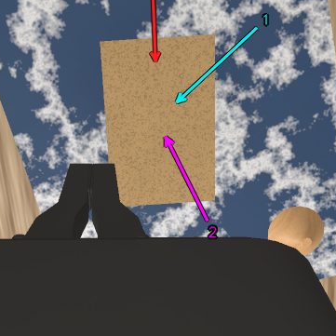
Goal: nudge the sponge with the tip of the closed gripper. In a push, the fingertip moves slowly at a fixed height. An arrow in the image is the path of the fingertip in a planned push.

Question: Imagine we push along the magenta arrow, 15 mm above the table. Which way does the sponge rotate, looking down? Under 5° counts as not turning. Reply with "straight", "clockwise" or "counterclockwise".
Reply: straight
